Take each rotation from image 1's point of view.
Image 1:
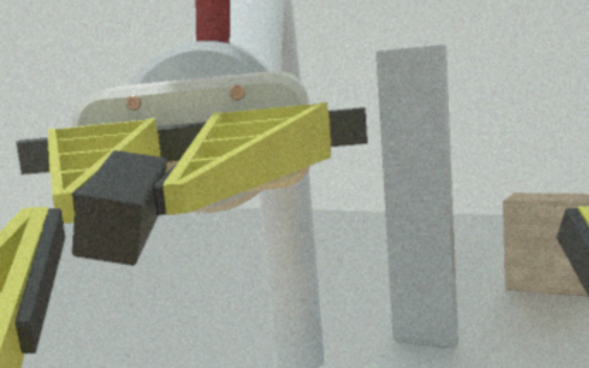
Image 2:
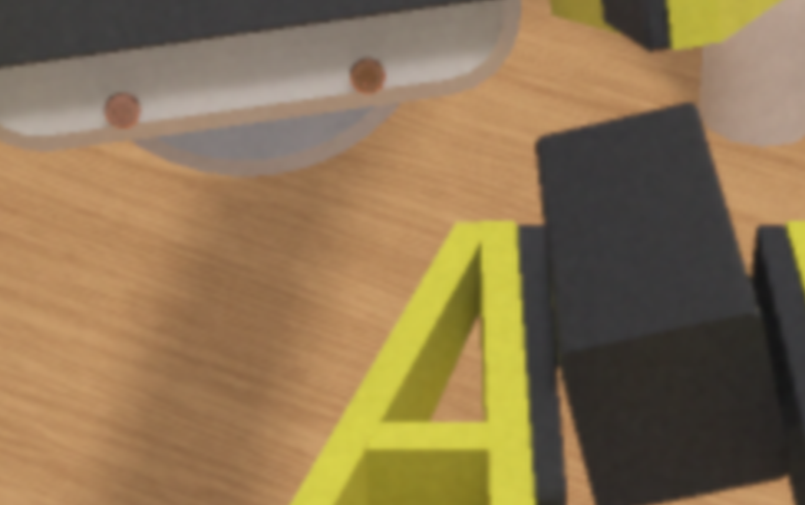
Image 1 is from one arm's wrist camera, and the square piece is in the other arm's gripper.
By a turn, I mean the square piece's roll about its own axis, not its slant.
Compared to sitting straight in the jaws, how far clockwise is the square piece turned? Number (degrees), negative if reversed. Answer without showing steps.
14.3

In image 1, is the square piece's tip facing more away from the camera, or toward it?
toward
